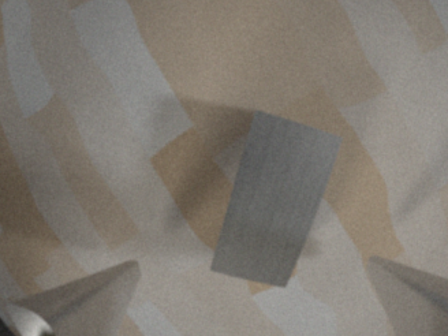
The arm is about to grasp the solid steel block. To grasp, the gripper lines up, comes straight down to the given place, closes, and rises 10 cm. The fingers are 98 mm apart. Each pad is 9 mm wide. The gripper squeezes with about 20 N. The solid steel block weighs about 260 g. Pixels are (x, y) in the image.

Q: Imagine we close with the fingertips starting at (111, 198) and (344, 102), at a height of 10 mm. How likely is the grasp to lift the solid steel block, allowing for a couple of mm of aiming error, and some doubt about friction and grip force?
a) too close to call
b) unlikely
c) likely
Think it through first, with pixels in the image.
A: Way in: clear.
The fingers overlap it by 8 mm from their tips.
They meet a corner or a slope.
That's too steep for friction to hold.
Answer: b
